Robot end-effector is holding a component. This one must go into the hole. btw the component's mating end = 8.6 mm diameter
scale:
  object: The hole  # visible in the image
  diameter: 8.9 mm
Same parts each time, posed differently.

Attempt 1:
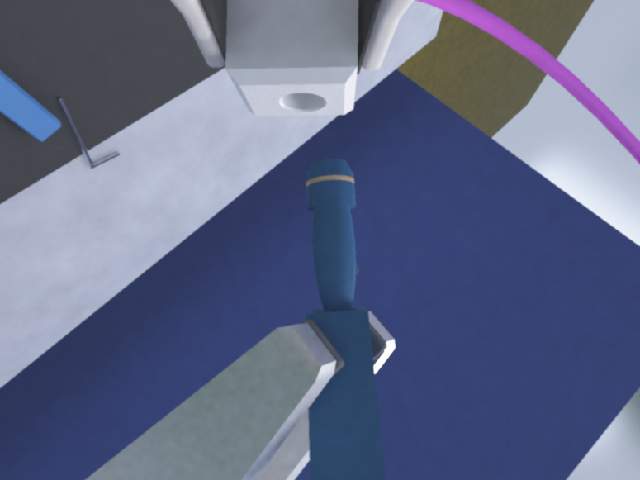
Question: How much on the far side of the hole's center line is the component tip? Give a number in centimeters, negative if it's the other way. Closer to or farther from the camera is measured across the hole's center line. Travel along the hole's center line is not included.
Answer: -0.9
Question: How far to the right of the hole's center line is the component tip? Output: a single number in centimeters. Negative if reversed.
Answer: 0.5
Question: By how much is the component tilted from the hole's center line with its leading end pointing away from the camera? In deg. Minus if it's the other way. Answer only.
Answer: 3
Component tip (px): (328, 163)
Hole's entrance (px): (302, 102)

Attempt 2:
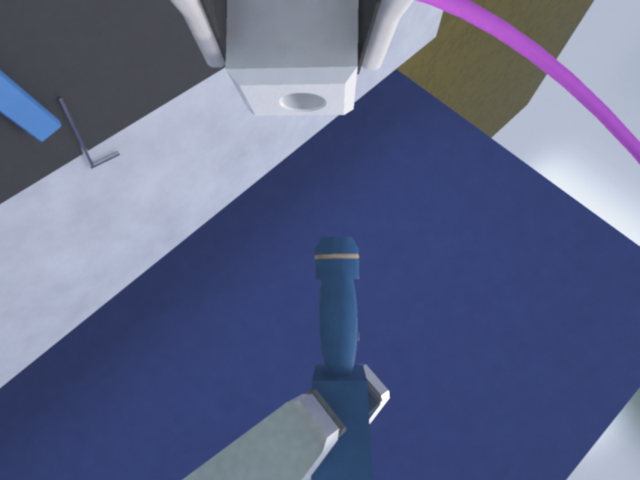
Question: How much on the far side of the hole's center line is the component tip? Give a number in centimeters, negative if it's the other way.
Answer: -0.1
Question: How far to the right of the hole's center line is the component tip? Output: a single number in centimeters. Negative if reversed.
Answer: 0.7
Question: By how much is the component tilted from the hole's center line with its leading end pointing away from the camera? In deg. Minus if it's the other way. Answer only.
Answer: -1
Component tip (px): (336, 237)
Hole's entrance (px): (302, 102)

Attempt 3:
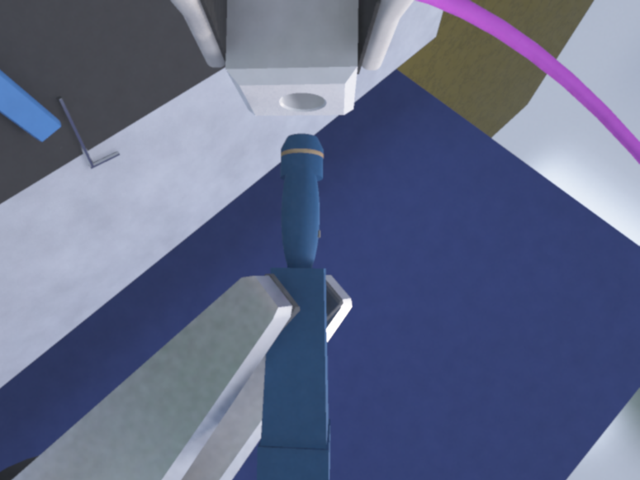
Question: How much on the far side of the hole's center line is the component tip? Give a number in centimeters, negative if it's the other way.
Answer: 0.0
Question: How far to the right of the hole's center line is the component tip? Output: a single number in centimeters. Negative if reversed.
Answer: 0.0
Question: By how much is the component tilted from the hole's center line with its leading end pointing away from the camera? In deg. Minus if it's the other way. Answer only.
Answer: 0
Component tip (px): (302, 138)
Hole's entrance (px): (302, 102)

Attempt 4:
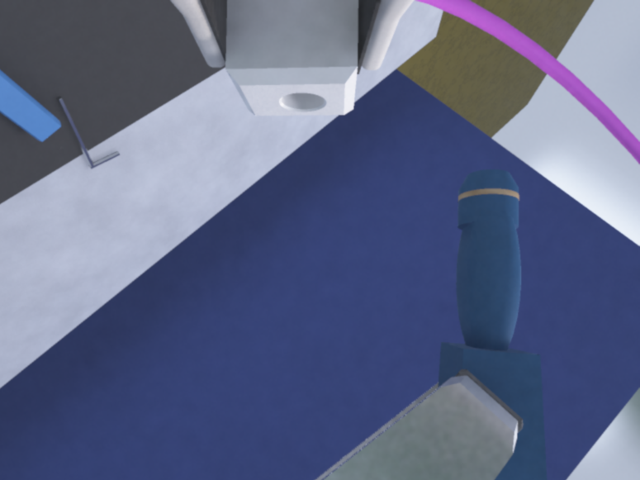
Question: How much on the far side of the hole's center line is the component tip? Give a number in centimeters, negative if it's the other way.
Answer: -1.3
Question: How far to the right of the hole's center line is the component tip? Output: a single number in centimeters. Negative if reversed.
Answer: 3.2
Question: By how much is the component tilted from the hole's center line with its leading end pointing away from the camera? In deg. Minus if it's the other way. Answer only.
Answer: 6
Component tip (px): (487, 176)
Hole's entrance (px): (302, 102)

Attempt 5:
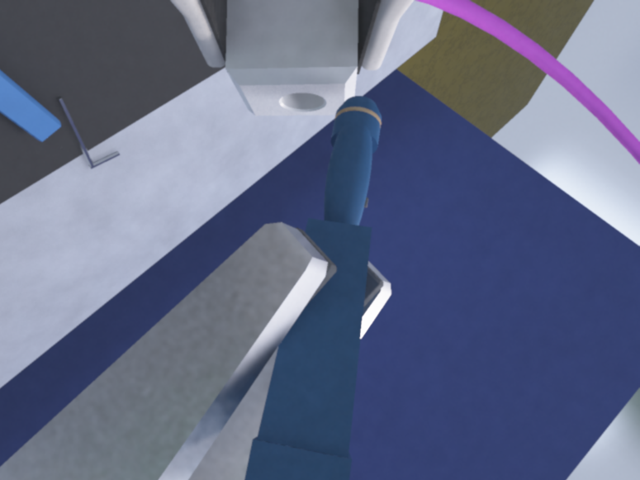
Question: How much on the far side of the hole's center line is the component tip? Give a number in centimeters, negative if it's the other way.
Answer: -0.6
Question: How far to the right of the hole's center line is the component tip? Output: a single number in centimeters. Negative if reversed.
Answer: 1.1
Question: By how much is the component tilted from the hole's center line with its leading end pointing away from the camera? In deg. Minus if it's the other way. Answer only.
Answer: 16
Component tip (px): (360, 107)
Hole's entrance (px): (302, 102)

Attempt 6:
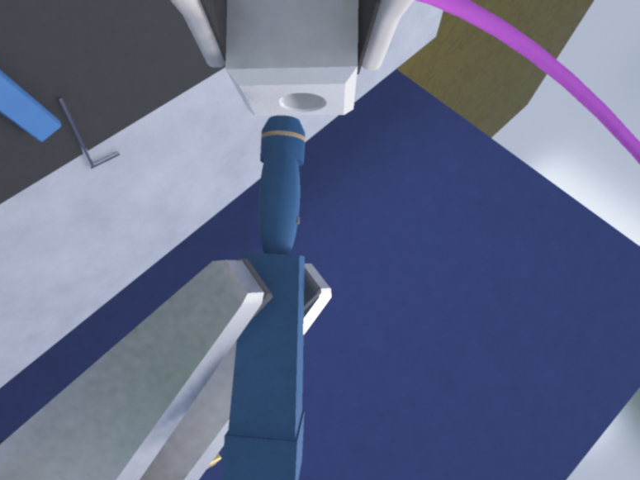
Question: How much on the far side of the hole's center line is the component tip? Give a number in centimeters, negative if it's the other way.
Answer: -0.3
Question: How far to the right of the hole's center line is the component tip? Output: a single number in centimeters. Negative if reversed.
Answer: -0.4
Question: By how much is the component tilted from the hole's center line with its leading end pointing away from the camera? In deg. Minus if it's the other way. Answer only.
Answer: -1
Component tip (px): (284, 120)
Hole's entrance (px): (302, 102)
